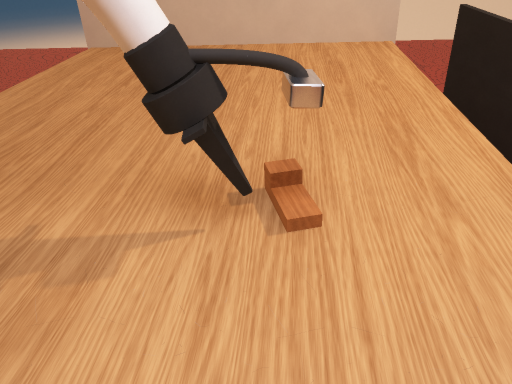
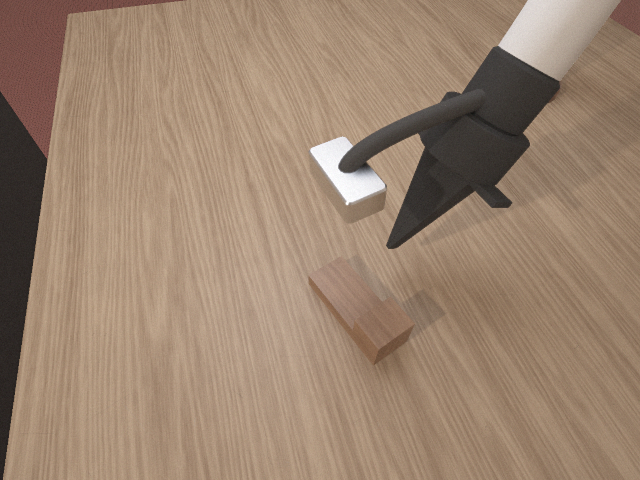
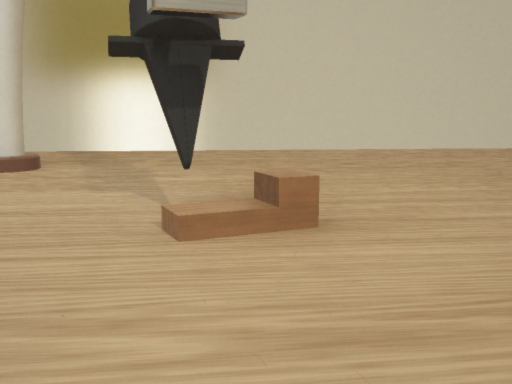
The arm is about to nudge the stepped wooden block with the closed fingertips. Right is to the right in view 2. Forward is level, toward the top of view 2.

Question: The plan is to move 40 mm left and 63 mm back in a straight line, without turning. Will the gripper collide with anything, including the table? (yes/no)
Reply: no
